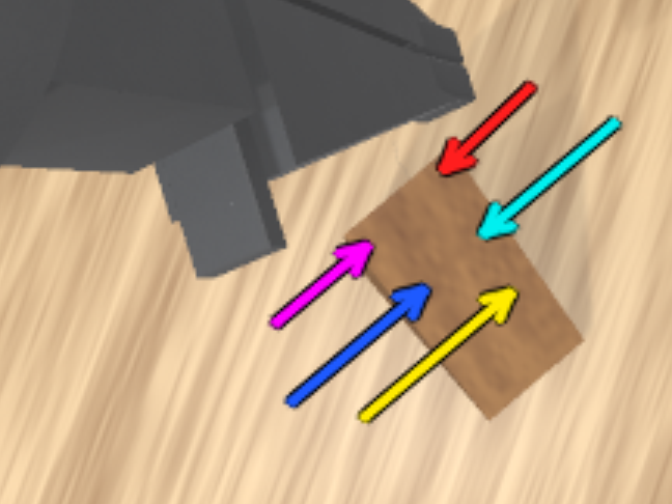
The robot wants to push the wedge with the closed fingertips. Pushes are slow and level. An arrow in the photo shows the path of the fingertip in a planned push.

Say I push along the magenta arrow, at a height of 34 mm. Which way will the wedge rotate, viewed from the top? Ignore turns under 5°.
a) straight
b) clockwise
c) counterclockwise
b
